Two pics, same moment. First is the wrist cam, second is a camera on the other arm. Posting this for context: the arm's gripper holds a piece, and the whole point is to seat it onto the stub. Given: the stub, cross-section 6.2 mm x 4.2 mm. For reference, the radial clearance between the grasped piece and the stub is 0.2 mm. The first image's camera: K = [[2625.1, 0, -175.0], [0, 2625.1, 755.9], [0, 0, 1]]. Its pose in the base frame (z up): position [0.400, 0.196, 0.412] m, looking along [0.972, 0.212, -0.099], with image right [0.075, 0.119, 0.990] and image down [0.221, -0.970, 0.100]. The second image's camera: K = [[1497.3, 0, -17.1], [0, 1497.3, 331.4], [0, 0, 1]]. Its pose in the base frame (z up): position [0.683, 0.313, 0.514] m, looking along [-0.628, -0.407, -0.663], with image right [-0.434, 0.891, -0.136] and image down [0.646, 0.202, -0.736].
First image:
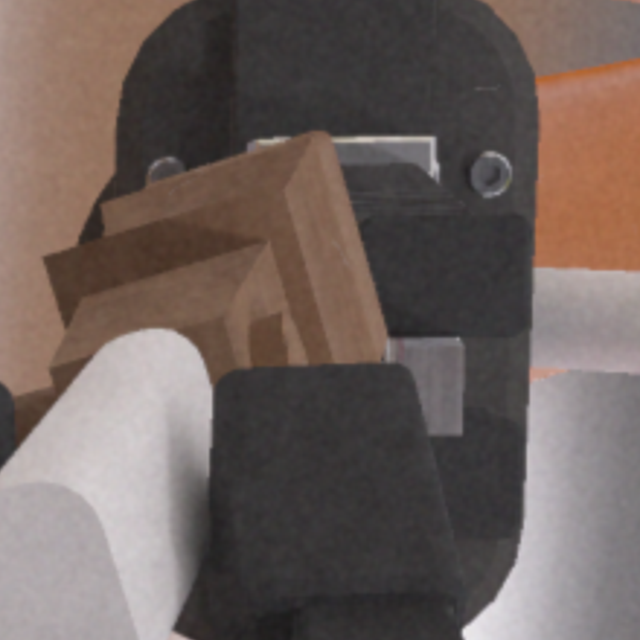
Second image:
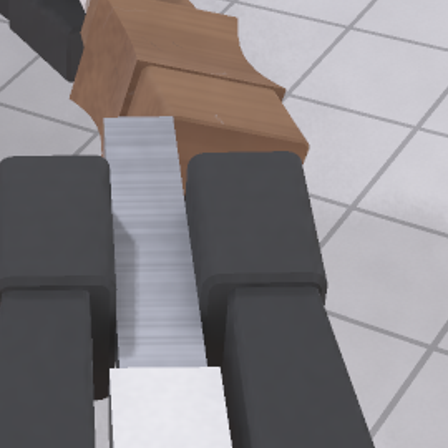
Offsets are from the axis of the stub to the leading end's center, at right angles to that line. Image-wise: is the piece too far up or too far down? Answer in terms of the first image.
Too far up
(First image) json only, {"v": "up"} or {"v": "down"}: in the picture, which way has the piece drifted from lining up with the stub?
{"v": "up"}
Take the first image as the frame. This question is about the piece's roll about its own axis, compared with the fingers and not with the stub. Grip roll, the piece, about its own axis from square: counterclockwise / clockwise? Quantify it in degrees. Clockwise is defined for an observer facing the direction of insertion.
Counterclockwise, 17°
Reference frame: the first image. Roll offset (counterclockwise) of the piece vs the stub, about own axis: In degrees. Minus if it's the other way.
17
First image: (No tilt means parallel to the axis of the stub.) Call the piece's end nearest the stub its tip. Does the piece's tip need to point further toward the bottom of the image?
Yes
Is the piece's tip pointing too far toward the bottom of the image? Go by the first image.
No
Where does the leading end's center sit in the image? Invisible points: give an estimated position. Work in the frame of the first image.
(264, 266)
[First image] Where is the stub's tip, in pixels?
(432, 391)
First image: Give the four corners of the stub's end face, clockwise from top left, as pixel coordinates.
(404, 347), (464, 346), (461, 435), (401, 434)
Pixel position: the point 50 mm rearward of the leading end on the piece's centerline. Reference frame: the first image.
(161, 431)
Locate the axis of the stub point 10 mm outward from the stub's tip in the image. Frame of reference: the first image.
(436, 400)
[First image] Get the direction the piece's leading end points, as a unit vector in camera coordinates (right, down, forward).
[0.26, -0.34, 0.91]
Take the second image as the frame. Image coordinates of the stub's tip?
(137, 137)
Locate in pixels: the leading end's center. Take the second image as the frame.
(220, 188)
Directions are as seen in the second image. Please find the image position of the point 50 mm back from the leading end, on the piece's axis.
(125, 6)
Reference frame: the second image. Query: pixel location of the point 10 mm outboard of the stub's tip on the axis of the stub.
(132, 85)
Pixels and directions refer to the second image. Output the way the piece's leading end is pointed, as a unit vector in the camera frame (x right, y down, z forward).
[0.11, 0.55, -0.83]
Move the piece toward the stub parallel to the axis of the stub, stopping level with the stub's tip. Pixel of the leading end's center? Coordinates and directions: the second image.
(229, 241)
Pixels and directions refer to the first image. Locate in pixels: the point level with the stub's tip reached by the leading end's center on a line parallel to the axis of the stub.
(269, 264)
